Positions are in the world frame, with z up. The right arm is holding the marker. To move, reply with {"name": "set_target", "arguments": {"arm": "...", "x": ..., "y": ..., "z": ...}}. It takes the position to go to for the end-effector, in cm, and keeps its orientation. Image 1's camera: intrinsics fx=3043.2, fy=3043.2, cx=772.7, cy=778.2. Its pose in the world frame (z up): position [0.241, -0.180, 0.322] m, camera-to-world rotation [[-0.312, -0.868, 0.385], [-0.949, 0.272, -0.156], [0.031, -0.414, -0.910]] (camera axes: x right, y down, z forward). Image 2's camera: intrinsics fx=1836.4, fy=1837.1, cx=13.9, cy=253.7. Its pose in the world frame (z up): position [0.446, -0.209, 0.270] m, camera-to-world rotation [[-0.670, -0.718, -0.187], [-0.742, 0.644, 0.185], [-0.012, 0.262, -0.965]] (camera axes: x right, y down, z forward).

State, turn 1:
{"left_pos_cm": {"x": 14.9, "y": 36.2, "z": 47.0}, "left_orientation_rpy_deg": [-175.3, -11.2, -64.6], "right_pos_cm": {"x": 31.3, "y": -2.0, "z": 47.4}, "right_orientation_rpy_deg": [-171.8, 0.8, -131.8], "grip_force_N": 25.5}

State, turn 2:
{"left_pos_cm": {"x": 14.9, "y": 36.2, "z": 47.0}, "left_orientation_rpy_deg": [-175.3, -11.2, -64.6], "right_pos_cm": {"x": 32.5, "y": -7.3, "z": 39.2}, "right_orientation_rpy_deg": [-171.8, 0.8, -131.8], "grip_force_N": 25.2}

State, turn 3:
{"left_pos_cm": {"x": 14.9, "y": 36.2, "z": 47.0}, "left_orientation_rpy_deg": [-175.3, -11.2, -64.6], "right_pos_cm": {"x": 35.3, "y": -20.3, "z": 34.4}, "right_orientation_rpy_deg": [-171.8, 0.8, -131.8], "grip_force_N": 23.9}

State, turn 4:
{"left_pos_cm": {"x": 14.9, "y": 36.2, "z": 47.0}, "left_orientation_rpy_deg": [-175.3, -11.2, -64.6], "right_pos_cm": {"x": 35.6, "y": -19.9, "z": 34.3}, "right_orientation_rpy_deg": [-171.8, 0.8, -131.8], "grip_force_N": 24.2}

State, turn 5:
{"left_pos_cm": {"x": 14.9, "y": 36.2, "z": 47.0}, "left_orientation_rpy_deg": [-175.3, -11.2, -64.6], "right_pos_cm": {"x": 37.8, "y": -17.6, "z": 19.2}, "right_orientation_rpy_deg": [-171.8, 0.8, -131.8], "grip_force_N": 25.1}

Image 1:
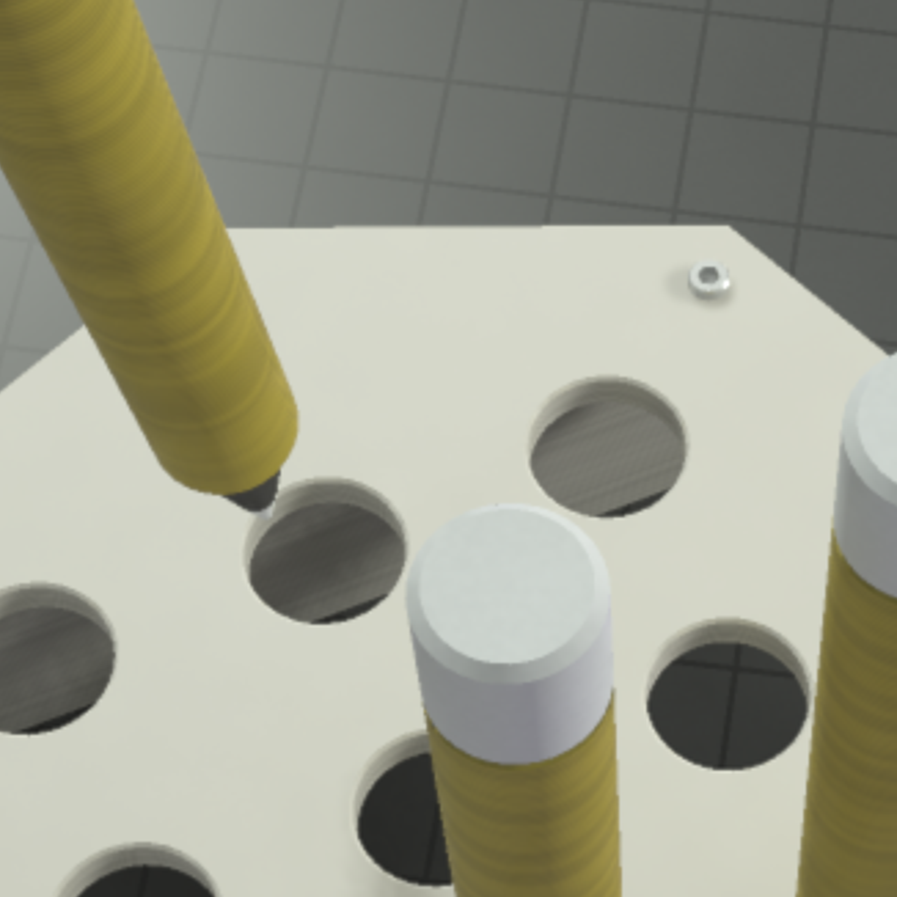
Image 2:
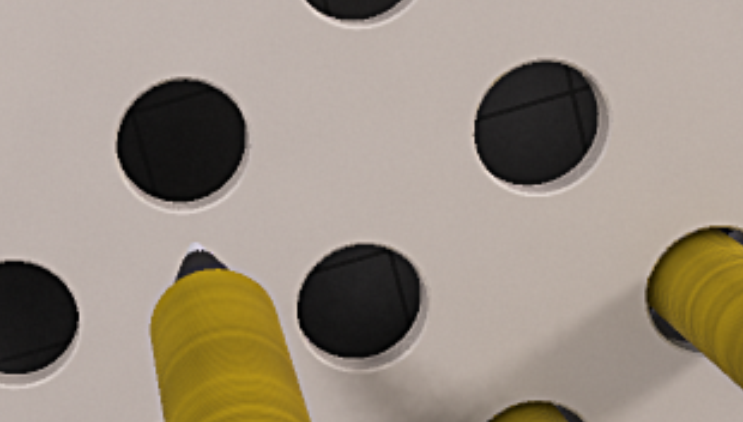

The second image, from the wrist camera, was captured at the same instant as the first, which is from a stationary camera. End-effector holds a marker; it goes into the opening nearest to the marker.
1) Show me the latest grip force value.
25.1 N

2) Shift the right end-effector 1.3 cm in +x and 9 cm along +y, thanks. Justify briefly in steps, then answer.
Now at {"x": 37.8, "y": -17.6, "z": 19.2}
Move by {"x": 1.3, "y": 9.0, "z": 0.0}
x: 37.8 + 1.3 = 39.1
y: -17.6 + 9.0 = -8.6
z: 19.2 + 0.0 = 19.2
Answer: {"name": "set_target", "arguments": {"arm": "right", "x": 39.1, "y": -8.6, "z": 19.2}}
